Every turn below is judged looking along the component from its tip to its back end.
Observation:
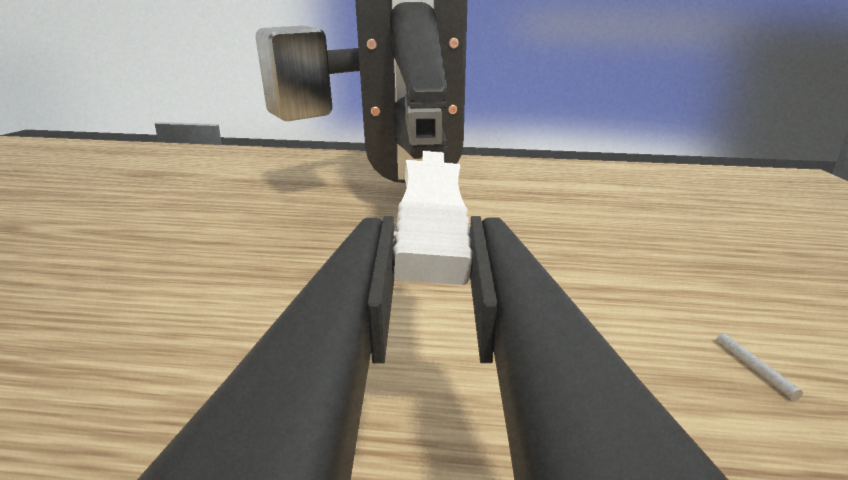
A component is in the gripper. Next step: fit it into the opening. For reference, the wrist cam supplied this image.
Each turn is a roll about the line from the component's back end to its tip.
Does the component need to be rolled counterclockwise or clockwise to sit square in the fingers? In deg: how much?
5.0° clockwise
